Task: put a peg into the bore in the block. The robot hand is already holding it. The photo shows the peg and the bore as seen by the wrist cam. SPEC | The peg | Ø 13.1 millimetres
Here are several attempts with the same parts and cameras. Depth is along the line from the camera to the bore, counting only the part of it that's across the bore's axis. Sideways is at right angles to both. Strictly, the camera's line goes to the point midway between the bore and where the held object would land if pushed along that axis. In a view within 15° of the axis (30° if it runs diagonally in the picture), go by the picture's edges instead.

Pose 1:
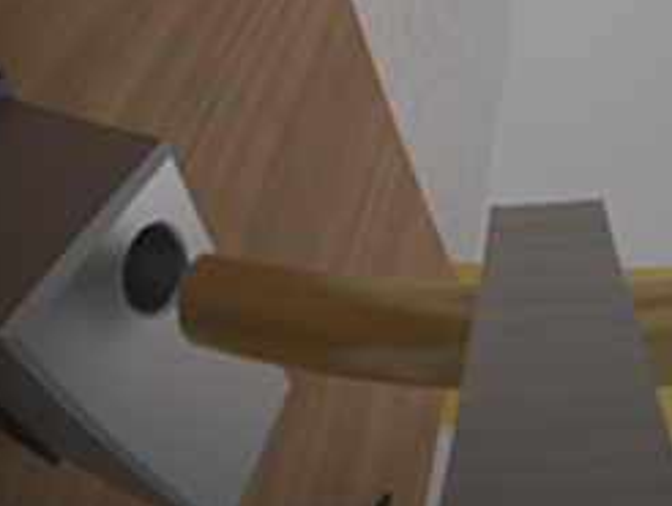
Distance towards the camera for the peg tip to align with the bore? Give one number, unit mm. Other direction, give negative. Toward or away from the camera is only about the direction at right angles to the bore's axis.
-1
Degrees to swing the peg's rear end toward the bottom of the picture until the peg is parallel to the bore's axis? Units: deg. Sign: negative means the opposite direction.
+3
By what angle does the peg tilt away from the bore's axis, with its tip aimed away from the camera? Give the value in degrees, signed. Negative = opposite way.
0
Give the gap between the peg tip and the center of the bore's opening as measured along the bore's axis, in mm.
9 mm

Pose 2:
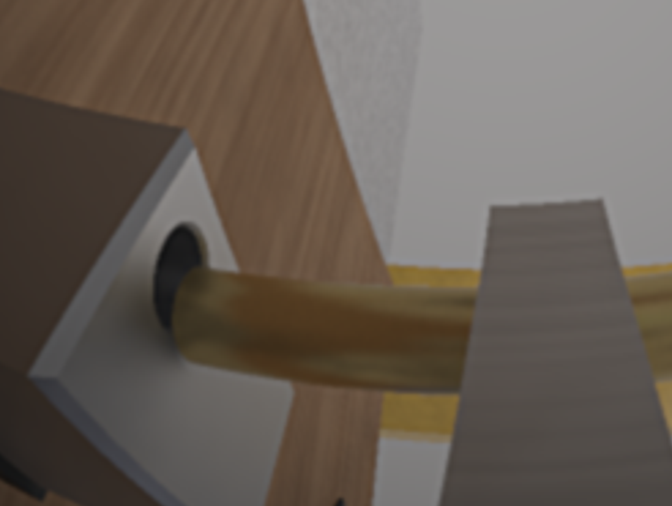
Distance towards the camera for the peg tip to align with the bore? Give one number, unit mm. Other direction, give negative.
+5
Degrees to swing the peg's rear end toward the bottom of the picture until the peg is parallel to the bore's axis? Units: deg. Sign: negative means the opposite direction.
+3
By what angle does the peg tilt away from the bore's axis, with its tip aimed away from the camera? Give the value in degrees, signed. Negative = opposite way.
+4
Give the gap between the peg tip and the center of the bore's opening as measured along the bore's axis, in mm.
1 mm

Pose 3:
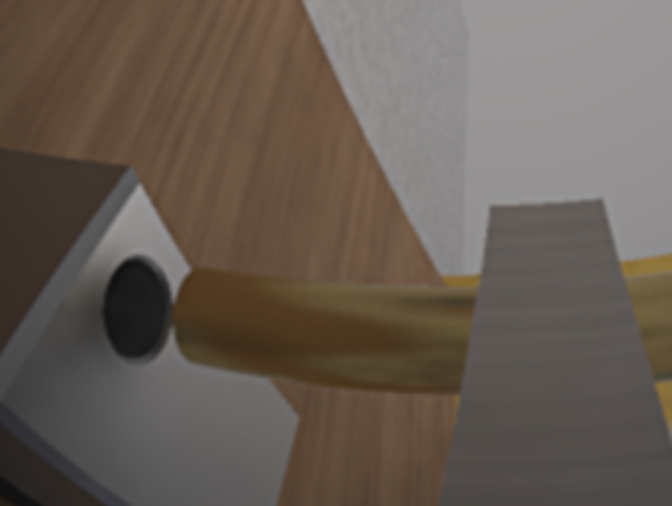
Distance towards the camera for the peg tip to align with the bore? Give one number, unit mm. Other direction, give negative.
+3
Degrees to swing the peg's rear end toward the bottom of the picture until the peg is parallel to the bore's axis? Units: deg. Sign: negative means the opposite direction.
-1
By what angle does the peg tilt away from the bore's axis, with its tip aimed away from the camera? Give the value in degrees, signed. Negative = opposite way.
-3
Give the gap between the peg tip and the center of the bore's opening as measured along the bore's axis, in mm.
7 mm

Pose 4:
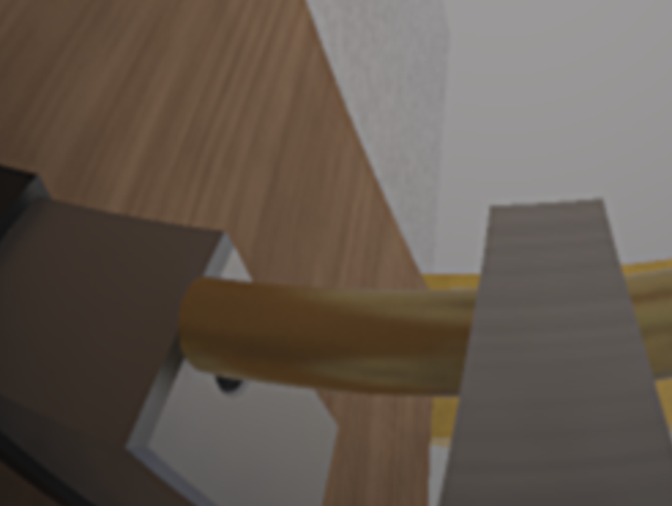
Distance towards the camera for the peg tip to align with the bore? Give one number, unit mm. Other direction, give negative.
-15
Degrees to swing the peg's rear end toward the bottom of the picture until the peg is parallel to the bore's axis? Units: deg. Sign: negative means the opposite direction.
+1
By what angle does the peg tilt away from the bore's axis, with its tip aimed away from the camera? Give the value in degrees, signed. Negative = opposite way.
+2
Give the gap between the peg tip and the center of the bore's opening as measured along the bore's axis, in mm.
3 mm

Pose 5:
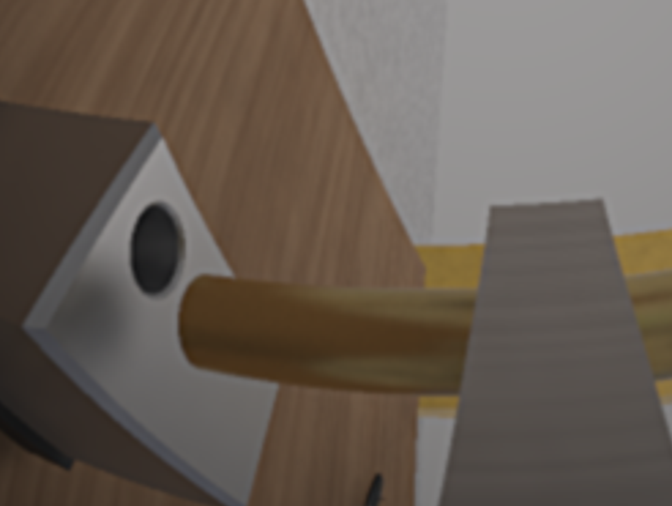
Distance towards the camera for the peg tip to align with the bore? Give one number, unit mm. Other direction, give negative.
-5
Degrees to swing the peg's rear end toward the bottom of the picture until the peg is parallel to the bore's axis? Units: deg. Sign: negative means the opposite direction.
+1
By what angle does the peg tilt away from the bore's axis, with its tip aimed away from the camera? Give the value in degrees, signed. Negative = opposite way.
+2
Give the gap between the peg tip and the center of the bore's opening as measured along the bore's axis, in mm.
11 mm
